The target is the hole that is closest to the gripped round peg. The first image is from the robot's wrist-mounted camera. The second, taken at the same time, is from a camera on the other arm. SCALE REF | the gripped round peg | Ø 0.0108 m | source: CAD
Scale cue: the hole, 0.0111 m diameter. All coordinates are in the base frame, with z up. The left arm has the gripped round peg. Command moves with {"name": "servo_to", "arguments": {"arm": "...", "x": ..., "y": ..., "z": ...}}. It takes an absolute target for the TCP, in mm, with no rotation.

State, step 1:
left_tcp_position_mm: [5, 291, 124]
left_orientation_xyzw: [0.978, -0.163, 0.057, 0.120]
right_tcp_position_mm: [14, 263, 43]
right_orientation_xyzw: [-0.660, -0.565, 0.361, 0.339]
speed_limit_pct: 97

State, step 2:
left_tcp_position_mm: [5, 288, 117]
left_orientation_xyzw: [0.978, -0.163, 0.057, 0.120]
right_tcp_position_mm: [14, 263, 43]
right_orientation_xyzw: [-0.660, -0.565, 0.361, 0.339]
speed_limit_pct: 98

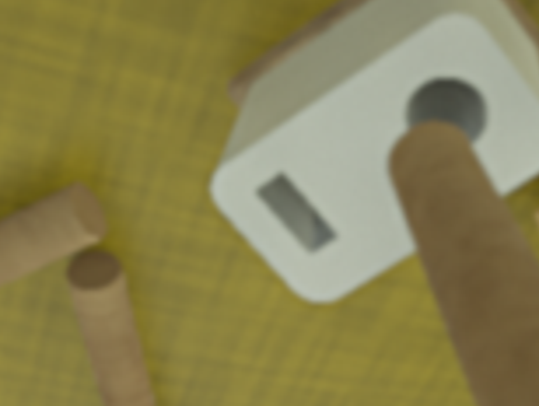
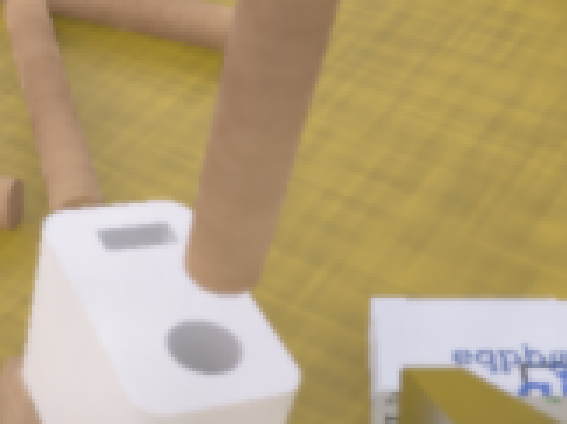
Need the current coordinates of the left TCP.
[5, 288, 117]

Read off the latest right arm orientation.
[-0.660, -0.565, 0.361, 0.339]
